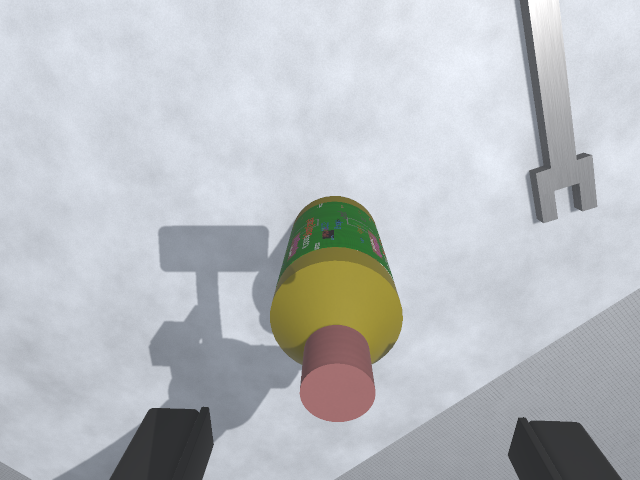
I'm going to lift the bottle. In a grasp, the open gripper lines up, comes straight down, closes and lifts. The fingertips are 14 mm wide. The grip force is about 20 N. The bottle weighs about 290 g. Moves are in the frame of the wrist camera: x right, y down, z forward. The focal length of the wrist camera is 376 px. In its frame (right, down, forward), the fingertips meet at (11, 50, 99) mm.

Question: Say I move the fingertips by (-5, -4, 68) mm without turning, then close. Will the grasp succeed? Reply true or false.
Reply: true

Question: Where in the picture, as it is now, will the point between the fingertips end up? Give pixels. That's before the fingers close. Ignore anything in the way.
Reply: (333, 343)

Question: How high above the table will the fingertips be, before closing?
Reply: 126 mm
